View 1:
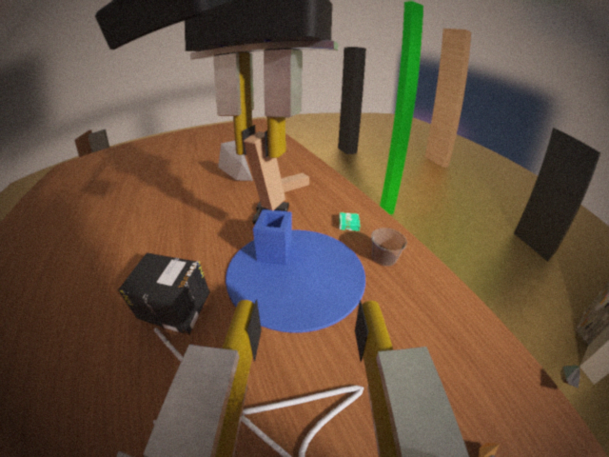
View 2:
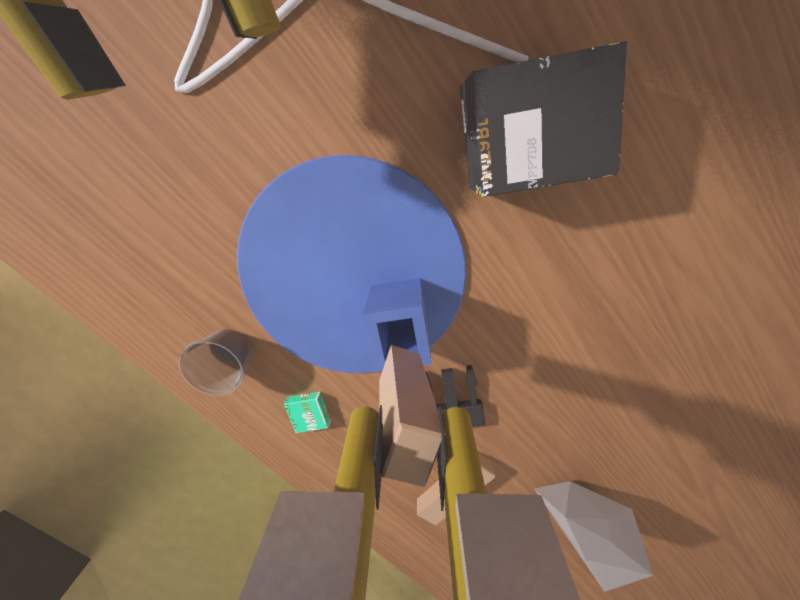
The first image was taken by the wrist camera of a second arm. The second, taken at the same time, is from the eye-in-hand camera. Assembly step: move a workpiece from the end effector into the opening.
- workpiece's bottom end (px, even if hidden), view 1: [273, 203]
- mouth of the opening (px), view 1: [273, 220]
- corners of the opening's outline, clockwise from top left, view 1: [266, 213], [284, 214], [279, 227], [260, 226]
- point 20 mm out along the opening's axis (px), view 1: [272, 201]
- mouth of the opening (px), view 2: [398, 340]
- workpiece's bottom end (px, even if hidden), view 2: [399, 366]
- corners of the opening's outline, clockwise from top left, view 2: [376, 323], [412, 317], [419, 356], [384, 361]
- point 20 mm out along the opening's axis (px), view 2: [396, 361]
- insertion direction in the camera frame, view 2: [0.02, -0.39, 0.92]
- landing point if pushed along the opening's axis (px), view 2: [400, 350]
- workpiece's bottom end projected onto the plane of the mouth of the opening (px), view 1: [274, 216]
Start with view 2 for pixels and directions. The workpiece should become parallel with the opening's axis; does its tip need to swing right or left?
right
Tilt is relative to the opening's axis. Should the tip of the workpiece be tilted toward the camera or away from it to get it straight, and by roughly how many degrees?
Toward the camera, 11°
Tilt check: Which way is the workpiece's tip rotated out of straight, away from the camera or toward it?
The tip is rotated 11° away from the camera.
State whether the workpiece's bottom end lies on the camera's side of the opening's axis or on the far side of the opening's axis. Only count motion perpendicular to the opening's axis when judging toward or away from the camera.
far side
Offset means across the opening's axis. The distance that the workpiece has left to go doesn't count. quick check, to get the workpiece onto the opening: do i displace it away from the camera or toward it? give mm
toward the camera, 5.8 mm
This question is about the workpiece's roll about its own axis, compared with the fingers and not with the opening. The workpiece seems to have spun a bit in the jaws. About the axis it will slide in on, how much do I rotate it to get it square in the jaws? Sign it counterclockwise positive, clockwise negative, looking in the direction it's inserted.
18°
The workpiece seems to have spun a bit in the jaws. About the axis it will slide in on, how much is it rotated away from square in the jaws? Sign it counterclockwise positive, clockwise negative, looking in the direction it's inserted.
-18°
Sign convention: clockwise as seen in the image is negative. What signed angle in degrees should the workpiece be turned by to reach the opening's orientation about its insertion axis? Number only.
28
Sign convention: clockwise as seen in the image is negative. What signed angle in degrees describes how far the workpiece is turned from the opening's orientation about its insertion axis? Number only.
-28
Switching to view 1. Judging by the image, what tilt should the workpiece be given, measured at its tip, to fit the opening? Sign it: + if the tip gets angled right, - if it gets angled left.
-9°
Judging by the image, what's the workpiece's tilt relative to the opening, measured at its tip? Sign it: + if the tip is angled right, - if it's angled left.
9°
